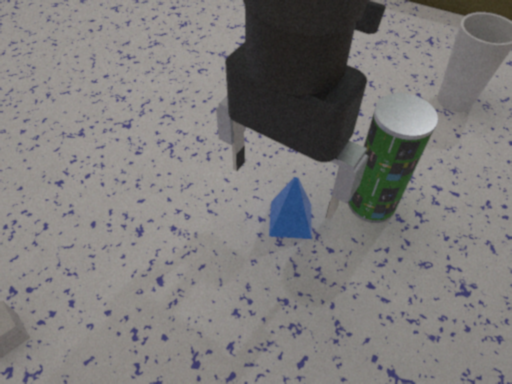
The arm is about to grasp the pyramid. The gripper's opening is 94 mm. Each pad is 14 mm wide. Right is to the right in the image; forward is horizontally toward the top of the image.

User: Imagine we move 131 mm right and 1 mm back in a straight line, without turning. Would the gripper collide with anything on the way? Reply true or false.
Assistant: true
